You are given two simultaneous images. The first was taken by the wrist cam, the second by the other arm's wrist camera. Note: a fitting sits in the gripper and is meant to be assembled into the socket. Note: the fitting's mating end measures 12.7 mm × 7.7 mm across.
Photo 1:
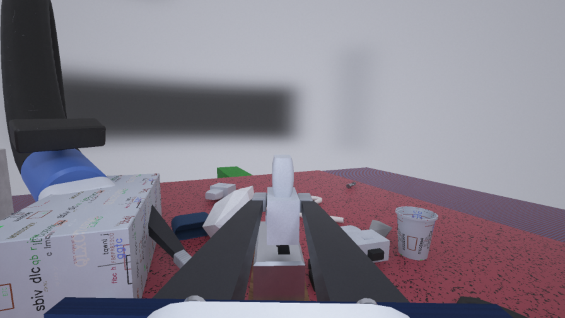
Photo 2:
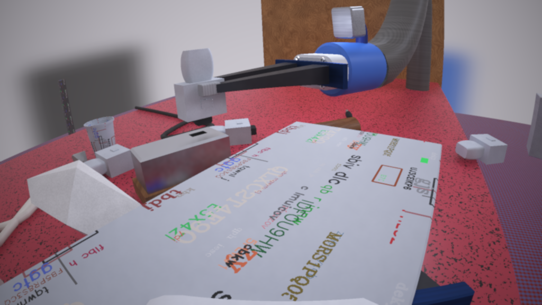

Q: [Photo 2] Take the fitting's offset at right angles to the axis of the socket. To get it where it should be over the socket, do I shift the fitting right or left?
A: left
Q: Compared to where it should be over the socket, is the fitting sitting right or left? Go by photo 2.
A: right
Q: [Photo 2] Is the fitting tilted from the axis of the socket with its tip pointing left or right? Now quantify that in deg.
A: 0°
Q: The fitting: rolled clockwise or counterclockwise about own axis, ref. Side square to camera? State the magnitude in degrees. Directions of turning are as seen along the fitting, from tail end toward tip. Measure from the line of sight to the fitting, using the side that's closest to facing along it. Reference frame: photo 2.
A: Can't tell exactly from this view: probably between 14° counterclockwise and 42° counterclockwise. A closer look or another angle would help.
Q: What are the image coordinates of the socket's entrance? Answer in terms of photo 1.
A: [283, 249]
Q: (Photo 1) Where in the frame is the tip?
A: [281, 242]
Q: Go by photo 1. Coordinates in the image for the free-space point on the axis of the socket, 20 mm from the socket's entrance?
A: [284, 221]
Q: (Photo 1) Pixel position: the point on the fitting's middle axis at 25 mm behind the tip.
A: [282, 205]
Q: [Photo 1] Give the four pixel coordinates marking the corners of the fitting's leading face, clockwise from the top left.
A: [276, 238], [286, 238], [287, 246], [276, 246]
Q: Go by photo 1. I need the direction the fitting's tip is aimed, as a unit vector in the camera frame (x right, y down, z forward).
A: [-0.01, 0.99, 0.14]
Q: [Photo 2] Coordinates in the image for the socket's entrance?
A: [197, 133]
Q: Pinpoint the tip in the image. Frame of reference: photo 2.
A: [203, 123]
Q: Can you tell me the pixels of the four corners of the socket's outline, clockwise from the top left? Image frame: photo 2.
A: [188, 134], [203, 130], [207, 132], [192, 136]
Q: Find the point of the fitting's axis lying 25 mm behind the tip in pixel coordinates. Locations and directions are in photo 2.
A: [199, 91]
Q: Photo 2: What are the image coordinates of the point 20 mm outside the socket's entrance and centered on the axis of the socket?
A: [194, 108]
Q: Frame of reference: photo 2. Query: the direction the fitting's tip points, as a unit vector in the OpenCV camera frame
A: [0.04, 0.92, 0.38]
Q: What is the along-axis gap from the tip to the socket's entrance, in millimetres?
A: 7
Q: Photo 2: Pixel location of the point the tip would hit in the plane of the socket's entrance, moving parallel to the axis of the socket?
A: [204, 132]
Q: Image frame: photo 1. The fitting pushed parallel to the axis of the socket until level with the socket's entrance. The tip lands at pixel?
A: [281, 253]
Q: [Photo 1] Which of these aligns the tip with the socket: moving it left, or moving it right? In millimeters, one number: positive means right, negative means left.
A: +2
